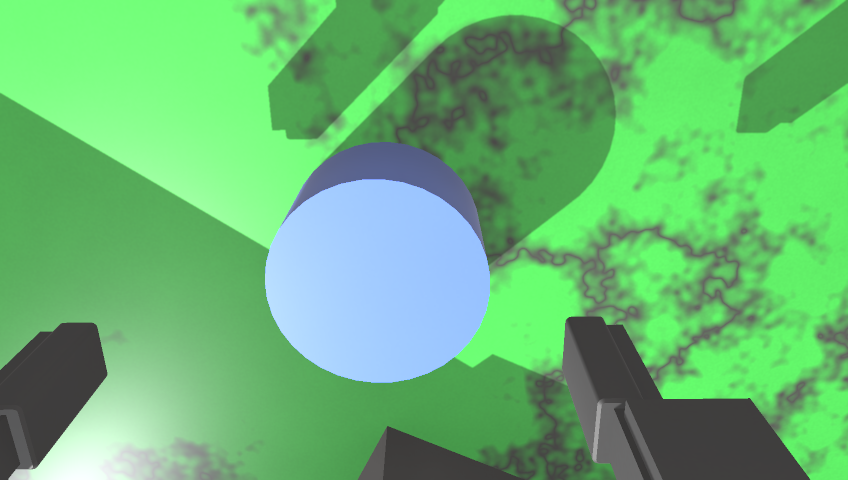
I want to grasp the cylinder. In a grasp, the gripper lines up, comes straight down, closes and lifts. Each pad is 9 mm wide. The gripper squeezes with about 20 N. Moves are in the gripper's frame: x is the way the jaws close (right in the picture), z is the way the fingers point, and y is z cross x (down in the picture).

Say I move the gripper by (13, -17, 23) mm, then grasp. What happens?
It's held firmly, and lifts cleanly.

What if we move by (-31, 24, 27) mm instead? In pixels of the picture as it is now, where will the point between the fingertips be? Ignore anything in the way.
(225, 377)

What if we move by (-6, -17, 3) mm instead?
(294, 260)

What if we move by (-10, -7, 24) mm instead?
(300, 264)

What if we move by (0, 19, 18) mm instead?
(348, 376)
